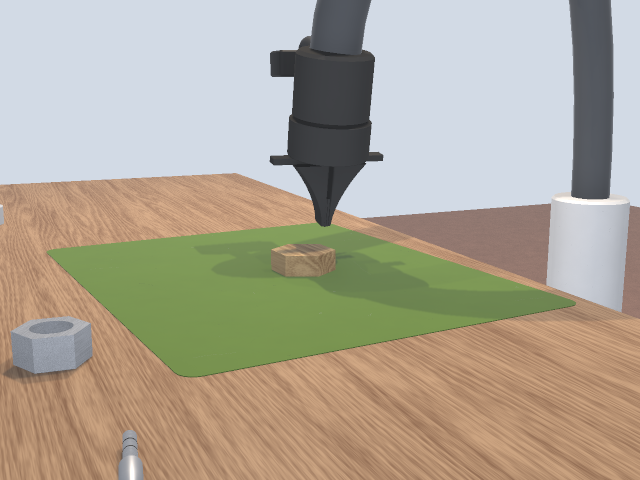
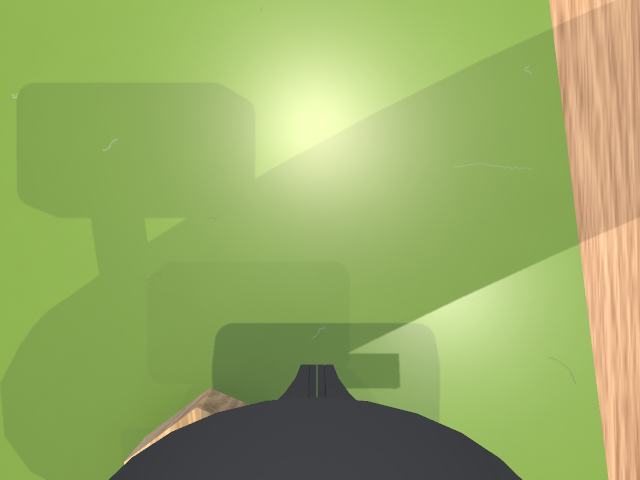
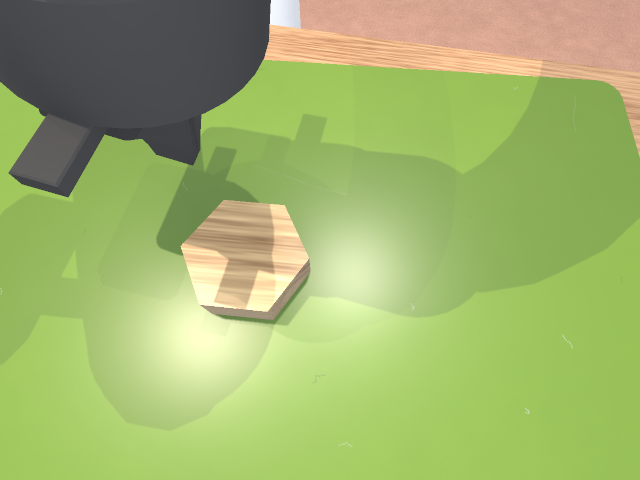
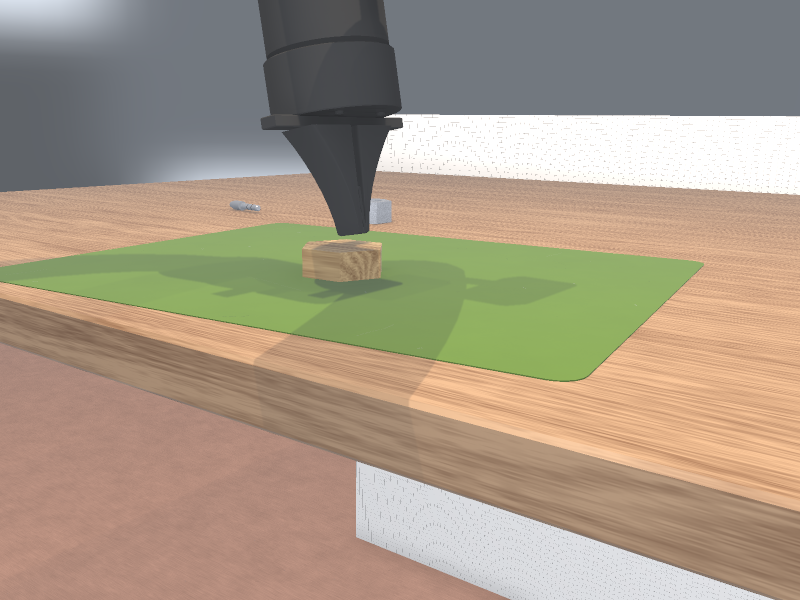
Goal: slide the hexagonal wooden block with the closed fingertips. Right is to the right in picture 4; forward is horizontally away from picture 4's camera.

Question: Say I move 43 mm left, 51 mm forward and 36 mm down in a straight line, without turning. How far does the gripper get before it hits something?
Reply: About 28 mm
